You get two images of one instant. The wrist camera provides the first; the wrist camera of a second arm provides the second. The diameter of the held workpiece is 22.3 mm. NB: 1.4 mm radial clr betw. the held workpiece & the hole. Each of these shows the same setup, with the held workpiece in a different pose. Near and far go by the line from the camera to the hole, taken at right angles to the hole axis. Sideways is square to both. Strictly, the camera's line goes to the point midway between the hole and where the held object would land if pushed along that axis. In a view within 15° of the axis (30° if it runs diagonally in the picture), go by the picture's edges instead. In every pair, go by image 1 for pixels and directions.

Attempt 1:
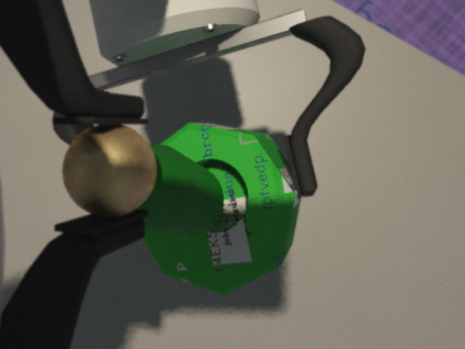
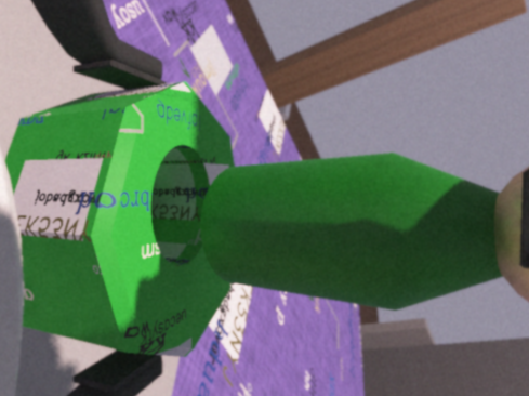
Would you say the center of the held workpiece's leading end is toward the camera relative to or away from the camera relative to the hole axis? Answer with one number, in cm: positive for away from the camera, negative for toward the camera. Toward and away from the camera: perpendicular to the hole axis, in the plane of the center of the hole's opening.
0.30

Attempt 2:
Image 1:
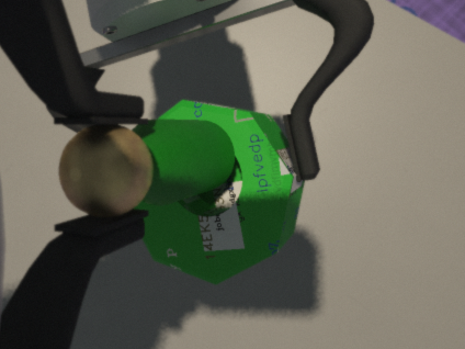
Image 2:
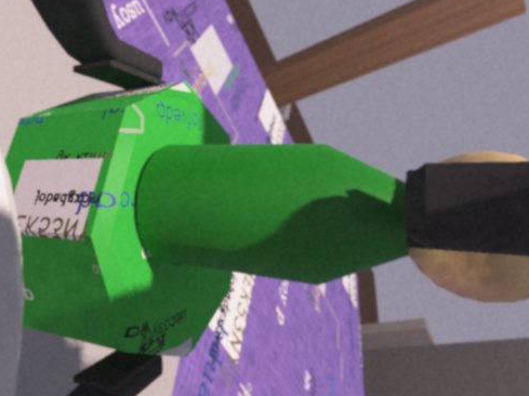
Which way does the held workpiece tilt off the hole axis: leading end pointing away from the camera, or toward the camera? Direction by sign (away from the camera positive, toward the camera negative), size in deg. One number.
-2

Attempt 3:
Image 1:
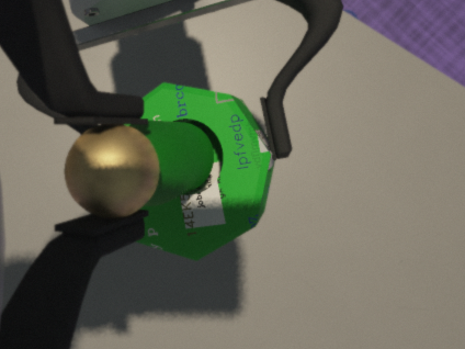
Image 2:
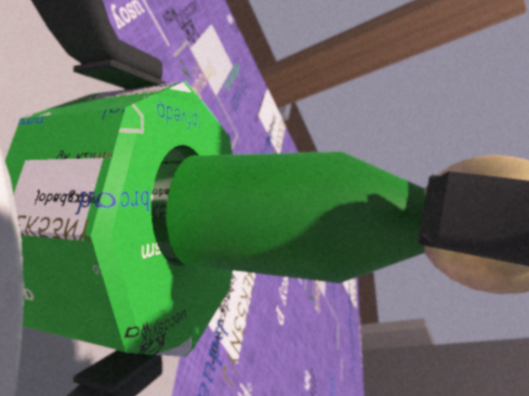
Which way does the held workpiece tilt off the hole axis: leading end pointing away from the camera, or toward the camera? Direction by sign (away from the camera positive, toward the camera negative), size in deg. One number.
0
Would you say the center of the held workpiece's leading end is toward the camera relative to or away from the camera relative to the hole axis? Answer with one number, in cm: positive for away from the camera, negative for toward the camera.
0.10

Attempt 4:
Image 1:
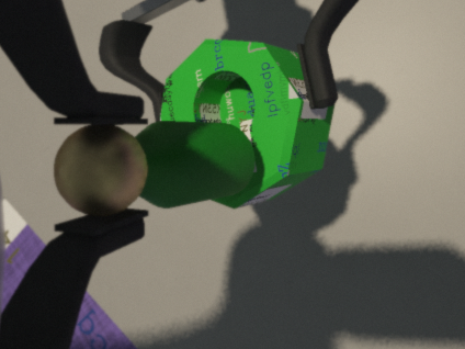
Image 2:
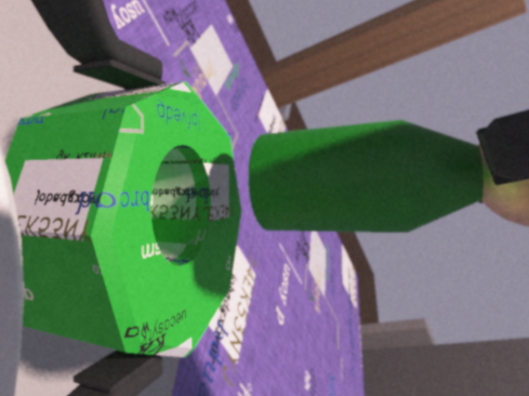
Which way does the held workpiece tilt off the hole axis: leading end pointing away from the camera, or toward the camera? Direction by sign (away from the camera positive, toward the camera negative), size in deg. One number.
3
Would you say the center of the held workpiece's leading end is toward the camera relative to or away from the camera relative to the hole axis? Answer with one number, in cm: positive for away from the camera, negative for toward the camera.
-0.76

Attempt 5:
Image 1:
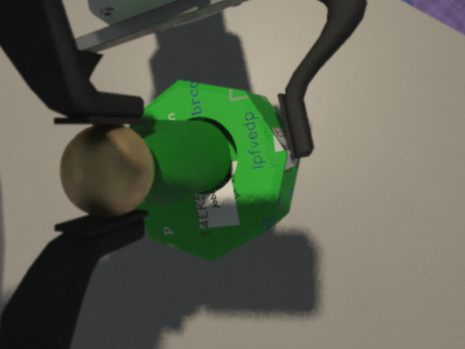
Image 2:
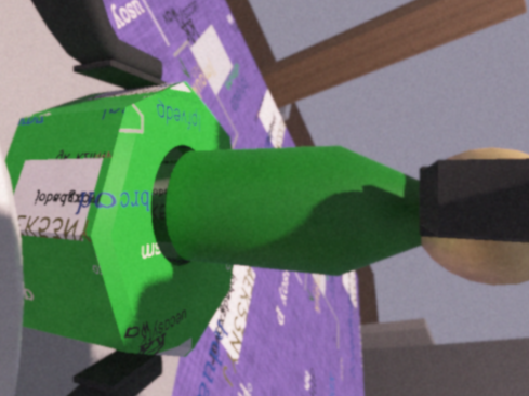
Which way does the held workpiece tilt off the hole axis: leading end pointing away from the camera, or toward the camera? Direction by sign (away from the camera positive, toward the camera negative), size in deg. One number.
0
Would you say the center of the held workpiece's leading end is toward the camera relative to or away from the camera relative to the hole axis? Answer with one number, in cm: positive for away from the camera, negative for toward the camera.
0.00

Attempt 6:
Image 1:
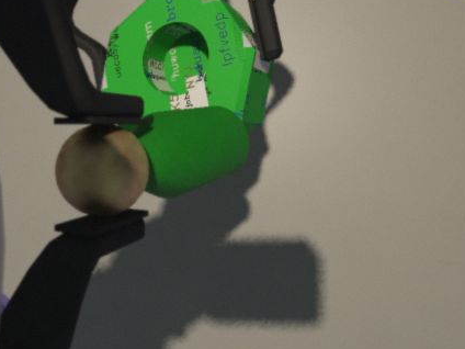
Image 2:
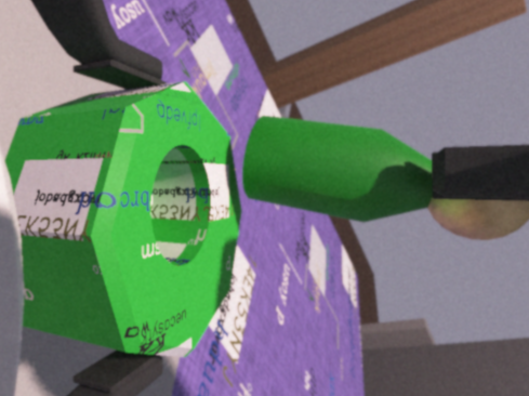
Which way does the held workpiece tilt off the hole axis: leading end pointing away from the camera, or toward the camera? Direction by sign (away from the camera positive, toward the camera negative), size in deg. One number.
-8
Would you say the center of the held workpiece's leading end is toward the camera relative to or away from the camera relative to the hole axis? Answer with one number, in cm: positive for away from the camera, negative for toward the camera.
-2.10
